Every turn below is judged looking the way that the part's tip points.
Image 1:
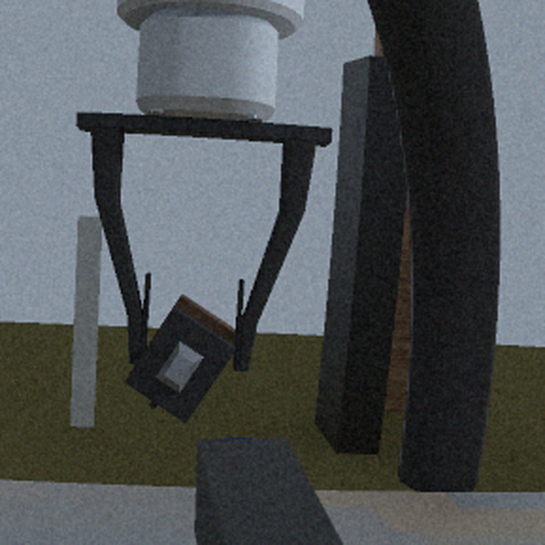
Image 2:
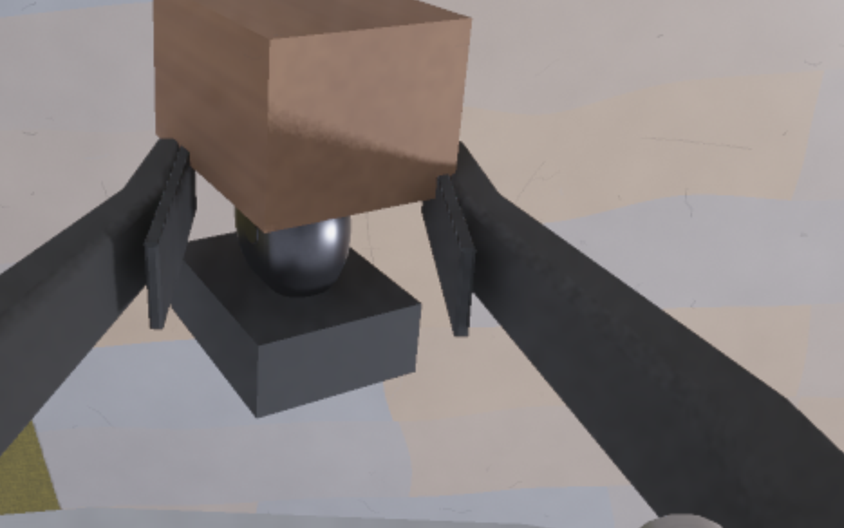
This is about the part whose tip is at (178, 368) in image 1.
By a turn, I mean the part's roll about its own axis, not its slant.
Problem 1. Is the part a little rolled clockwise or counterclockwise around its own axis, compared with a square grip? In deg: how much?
Counterclockwise, 30°
